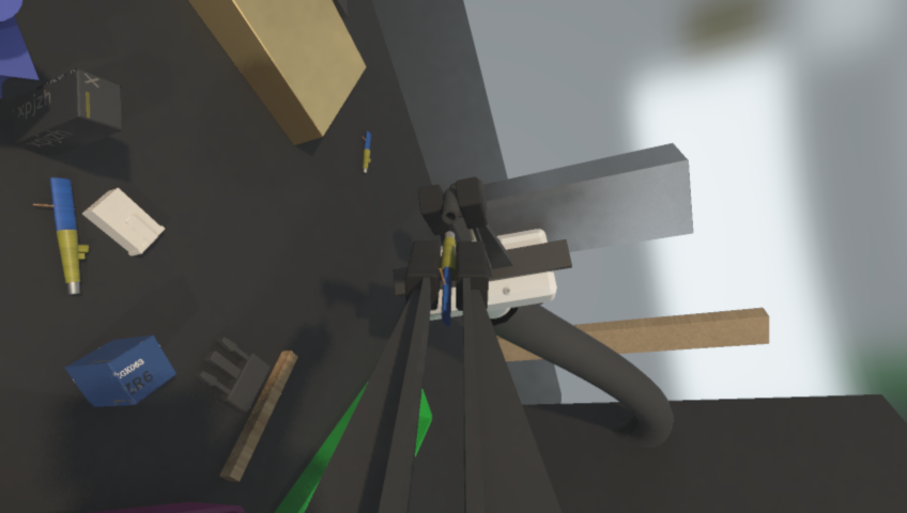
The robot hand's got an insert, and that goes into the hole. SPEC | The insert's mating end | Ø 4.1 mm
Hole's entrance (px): (450, 217)
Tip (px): (449, 235)
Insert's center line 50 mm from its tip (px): (446, 311)
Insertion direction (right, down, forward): [0.01, -0.55, 0.83]
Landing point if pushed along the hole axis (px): (450, 222)
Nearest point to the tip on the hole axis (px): (449, 229)
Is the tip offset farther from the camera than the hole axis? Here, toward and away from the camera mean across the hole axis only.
Yes
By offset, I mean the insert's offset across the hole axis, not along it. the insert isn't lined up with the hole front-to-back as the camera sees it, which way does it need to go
forward, toward the camera
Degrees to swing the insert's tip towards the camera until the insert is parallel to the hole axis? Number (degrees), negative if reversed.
0
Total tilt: 0°
